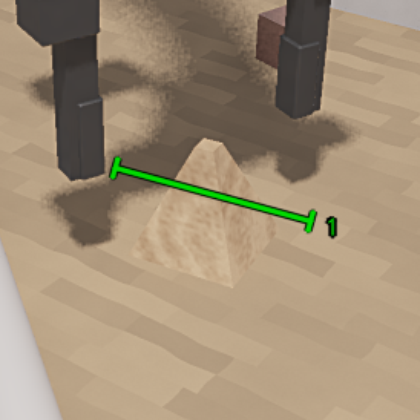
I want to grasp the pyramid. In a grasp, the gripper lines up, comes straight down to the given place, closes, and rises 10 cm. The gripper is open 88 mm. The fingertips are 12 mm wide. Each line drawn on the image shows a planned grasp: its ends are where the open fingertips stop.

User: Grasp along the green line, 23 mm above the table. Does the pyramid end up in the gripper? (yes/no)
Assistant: yes
